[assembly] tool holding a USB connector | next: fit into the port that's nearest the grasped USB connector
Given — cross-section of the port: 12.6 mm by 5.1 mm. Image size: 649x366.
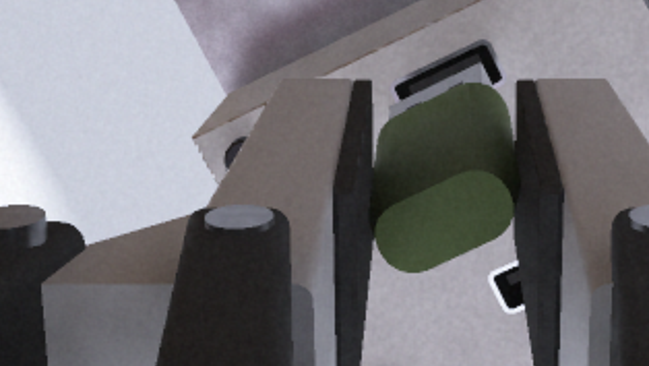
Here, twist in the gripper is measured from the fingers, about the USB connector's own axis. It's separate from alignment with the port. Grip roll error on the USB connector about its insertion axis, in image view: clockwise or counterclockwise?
counterclockwise

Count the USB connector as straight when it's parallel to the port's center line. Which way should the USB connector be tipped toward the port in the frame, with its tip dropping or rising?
dropping

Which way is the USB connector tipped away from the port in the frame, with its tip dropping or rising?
rising

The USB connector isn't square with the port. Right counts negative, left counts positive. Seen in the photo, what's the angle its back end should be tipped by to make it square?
4°

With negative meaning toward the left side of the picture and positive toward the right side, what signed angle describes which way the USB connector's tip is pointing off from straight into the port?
-4°
